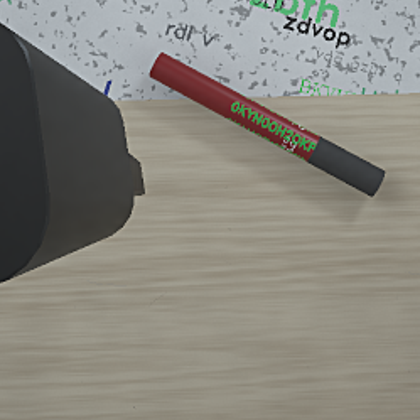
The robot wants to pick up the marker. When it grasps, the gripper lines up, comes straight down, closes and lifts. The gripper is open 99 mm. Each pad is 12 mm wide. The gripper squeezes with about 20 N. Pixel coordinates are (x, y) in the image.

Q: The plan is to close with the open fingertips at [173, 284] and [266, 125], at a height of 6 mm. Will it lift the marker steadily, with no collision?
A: No.
